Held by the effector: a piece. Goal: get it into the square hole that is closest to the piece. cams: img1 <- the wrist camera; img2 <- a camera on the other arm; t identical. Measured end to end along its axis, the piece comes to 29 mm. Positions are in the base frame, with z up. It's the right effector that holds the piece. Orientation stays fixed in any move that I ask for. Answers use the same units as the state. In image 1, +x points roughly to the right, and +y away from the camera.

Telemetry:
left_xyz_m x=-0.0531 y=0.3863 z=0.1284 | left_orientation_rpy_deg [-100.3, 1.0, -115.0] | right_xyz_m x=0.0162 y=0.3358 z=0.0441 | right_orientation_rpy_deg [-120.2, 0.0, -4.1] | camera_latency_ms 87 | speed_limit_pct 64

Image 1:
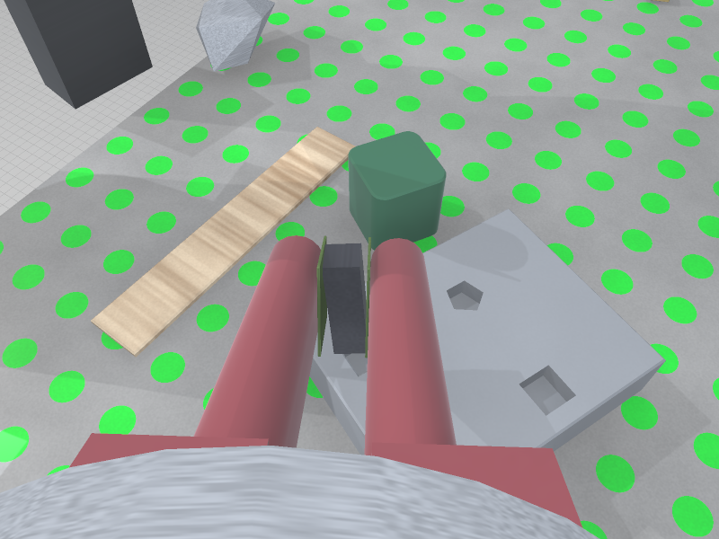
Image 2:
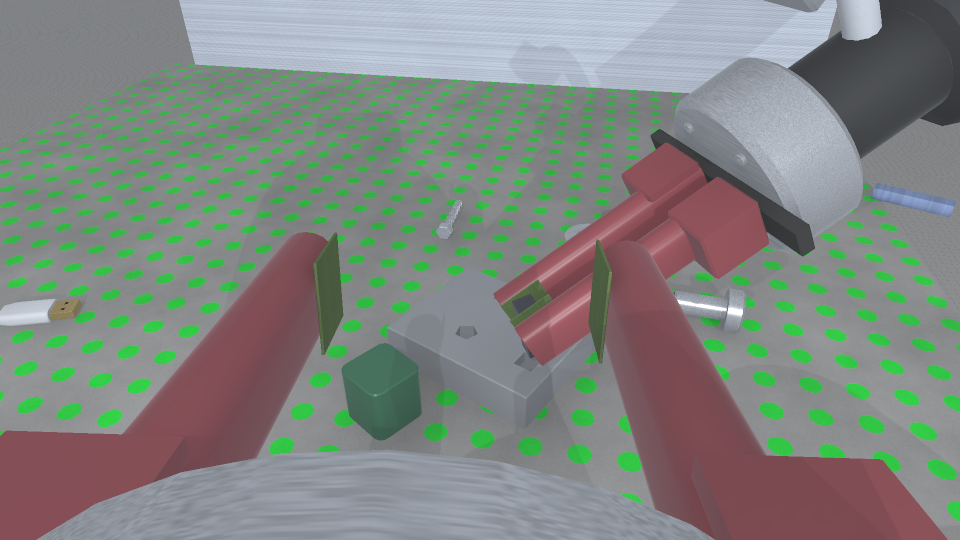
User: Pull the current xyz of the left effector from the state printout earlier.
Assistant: x=-0.0531 y=0.3863 z=0.1284

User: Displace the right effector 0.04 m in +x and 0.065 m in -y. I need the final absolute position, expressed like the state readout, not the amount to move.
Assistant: x=0.0562 y=0.2708 z=0.0441

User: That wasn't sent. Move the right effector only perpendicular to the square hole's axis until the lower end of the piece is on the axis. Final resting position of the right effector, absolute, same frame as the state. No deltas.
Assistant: x=0.0196 y=0.3374 z=0.0441
